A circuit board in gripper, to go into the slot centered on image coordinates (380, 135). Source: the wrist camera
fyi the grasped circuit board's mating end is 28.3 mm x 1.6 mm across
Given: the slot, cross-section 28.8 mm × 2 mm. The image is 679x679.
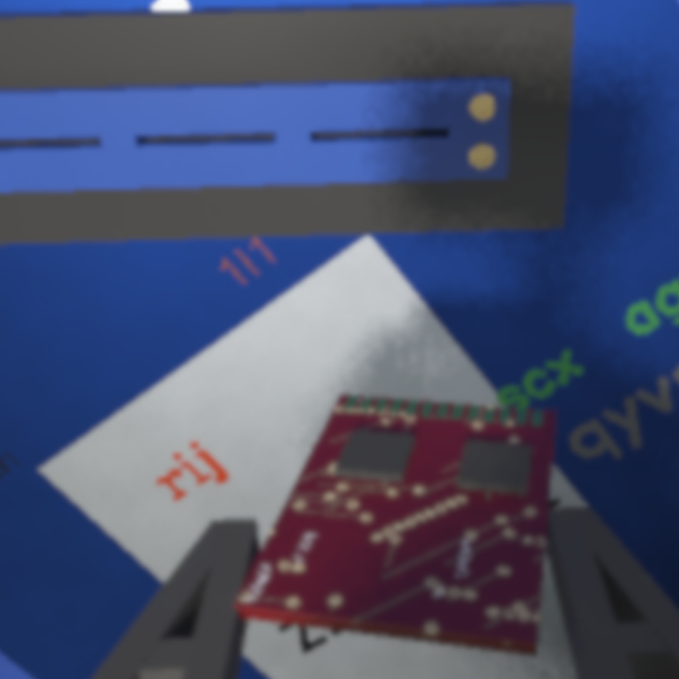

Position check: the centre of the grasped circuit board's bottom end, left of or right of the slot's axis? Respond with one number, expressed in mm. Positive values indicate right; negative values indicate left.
+8
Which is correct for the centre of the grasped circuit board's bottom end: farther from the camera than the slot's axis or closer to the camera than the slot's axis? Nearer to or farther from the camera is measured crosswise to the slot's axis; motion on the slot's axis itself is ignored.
farther
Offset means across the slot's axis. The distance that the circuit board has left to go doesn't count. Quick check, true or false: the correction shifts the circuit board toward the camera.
True
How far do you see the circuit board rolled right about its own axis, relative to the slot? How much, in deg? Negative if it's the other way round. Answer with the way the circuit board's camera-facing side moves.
0
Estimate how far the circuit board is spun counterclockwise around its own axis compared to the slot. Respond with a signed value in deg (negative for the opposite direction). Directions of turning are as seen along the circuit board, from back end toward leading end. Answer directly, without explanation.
0
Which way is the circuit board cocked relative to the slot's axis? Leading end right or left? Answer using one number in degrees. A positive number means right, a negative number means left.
+12
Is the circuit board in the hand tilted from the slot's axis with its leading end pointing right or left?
right
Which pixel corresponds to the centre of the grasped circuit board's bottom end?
(446, 406)
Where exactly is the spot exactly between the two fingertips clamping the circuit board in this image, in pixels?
(402, 530)
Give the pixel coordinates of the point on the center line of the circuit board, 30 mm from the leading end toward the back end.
(400, 561)
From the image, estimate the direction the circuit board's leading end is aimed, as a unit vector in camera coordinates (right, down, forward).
[0.19, -0.42, 0.89]
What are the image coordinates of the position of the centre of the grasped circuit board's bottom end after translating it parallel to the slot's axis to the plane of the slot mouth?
(421, 205)
